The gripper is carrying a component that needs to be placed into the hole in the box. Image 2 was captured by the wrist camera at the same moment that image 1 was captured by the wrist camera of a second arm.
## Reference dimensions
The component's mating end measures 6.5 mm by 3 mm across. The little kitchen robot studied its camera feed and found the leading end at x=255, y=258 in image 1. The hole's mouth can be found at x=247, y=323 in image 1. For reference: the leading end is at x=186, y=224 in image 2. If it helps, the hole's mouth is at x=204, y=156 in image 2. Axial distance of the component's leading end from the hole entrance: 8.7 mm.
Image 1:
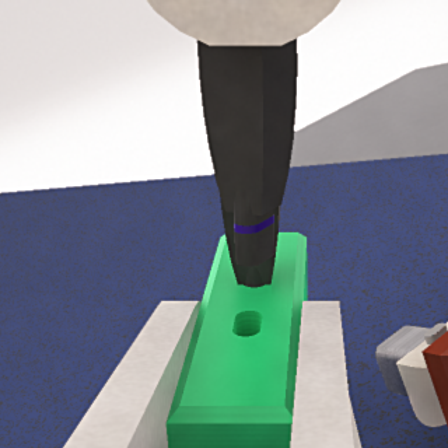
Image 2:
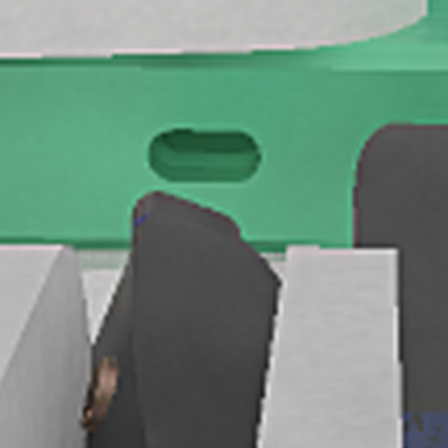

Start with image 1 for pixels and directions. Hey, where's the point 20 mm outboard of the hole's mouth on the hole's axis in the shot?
x=240, y=162
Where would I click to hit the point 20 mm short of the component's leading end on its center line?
x=249, y=81
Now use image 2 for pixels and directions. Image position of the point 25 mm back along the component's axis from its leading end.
x=188, y=398
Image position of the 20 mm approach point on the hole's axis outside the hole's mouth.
x=175, y=272
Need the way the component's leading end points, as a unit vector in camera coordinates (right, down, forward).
[-0.09, -0.36, 0.93]
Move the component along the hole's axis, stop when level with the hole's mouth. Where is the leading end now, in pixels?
x=198, y=177
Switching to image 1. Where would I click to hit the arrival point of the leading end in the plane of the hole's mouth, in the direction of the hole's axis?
x=258, y=324
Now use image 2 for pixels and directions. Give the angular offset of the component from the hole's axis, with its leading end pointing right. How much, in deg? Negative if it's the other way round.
-4.7
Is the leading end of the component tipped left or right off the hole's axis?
Left
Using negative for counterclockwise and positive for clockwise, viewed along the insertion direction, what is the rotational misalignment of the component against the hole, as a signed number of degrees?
+22.5°
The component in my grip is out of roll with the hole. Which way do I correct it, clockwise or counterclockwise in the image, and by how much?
Counterclockwise, by 22.5°.
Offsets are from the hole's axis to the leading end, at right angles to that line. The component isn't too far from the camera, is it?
Yes, it is.
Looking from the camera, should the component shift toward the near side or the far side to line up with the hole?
Near side
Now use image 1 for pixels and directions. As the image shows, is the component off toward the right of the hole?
Yes
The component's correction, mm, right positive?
-1.3 mm
